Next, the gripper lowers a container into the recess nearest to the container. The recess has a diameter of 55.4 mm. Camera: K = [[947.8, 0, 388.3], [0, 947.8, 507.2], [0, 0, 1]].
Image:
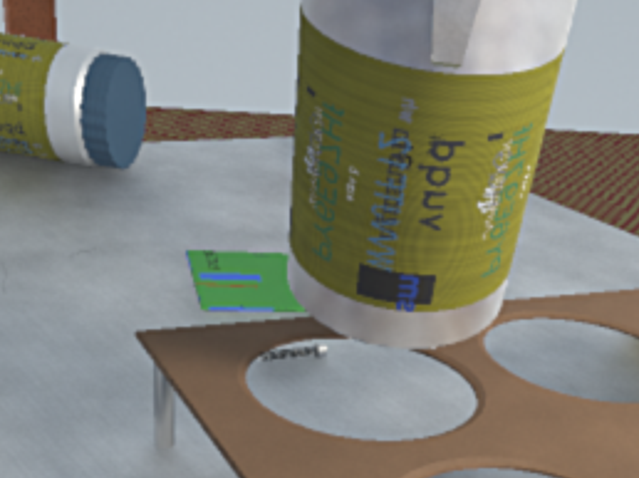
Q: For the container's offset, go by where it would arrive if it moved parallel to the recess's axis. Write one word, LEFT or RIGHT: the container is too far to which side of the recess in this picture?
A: RIGHT
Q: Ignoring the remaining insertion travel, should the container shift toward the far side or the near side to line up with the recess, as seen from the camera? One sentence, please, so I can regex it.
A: It should shift toward the near side.
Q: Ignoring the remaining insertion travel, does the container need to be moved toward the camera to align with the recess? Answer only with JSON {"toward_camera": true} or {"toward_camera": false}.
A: {"toward_camera": true}
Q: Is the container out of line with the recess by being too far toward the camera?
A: No
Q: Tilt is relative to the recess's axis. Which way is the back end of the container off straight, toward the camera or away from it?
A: Toward the camera, by 14°.
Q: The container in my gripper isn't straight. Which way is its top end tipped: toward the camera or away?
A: Toward the camera.
